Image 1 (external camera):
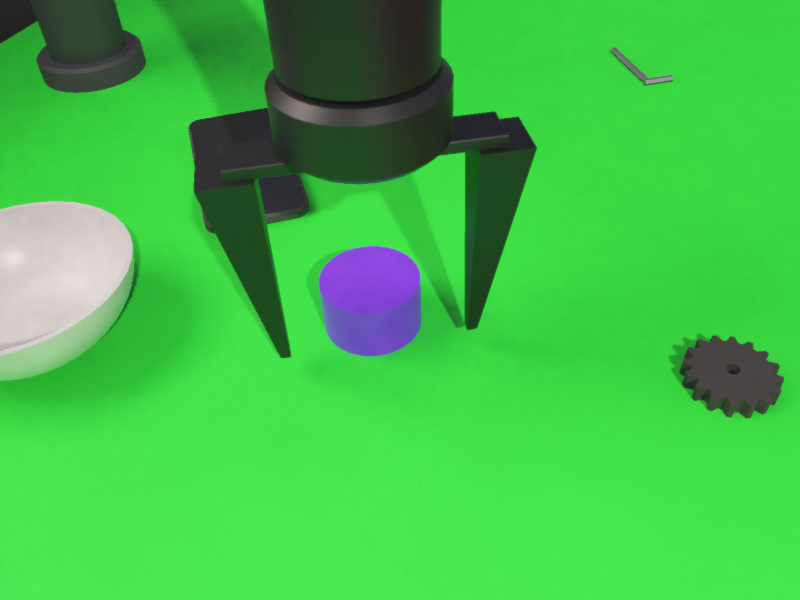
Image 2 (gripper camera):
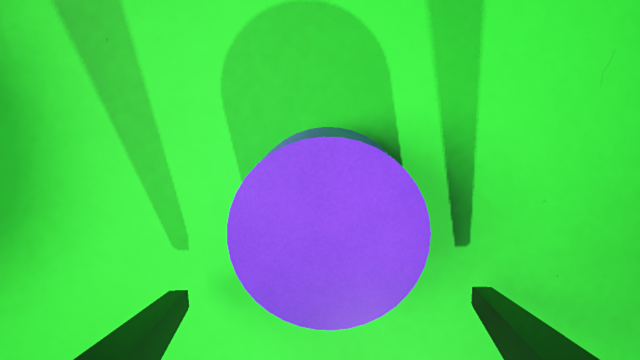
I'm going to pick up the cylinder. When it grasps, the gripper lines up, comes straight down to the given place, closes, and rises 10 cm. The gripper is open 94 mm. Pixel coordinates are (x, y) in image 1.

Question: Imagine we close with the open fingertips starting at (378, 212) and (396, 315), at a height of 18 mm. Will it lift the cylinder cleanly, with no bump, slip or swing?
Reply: No
